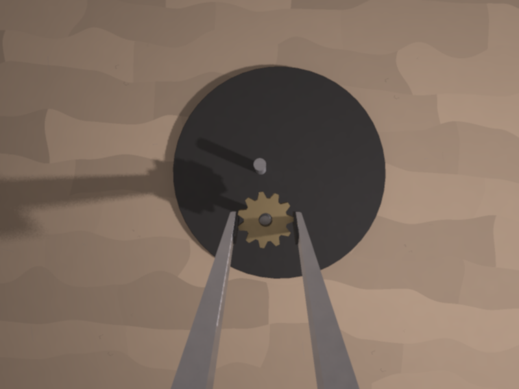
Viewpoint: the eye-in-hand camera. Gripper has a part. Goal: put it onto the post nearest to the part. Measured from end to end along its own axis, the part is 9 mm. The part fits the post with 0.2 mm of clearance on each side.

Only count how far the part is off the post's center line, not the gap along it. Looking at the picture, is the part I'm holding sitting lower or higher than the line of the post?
higher
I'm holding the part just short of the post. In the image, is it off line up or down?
up
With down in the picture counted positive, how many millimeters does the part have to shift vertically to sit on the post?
2.6 mm
